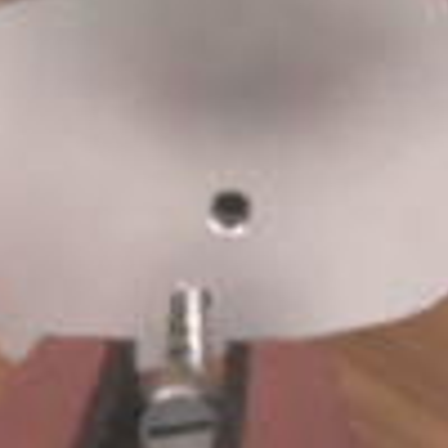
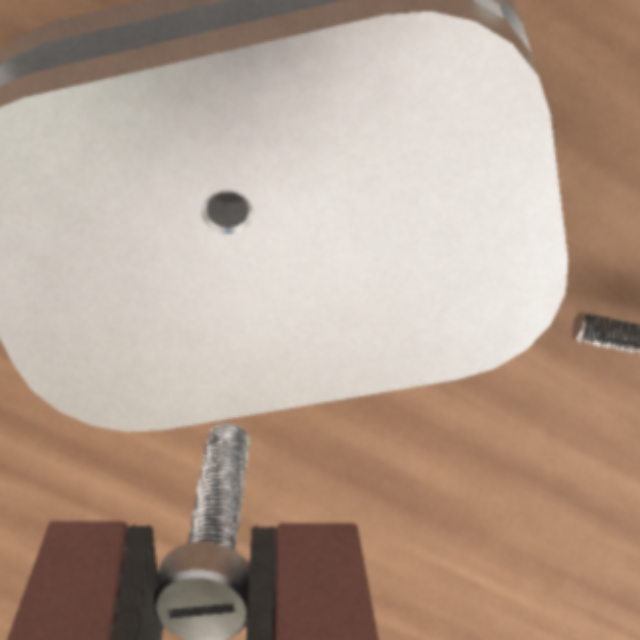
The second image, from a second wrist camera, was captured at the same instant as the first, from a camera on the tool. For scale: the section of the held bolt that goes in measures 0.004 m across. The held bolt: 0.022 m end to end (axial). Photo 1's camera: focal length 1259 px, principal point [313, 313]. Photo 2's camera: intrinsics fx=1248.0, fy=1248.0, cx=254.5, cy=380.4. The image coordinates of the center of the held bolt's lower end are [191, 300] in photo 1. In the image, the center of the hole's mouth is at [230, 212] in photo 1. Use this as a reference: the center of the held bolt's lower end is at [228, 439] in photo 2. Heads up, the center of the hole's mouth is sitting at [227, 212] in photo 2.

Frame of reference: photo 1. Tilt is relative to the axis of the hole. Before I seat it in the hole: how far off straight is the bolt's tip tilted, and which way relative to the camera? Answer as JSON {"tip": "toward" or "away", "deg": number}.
{"tip": "toward", "deg": 6}
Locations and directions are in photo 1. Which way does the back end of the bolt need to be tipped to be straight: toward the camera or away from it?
The back end needs to be tipped toward the camera.
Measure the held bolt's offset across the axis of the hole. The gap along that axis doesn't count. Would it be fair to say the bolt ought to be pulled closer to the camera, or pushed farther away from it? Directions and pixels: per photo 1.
pushed
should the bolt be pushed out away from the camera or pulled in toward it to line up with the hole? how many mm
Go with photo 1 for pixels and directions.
pushed out away from the camera, 1.9 mm
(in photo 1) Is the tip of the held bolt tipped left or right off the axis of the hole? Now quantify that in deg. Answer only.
left, 4°
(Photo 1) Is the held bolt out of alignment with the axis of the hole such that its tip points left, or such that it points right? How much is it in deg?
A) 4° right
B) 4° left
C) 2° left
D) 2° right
B
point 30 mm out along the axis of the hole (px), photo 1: [213, 305]
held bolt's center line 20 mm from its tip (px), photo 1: [181, 416]
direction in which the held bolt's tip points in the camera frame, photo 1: [-0.04, -0.49, 0.87]
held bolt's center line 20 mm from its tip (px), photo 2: [203, 594]
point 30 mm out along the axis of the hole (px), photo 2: [210, 390]
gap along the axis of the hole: 34.2 mm
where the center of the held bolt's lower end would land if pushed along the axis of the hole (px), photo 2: [244, 230]
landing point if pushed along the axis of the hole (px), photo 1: [215, 193]
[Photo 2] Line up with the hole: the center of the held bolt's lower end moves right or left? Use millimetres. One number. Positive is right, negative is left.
-2.0
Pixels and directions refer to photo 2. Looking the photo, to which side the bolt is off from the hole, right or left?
Right
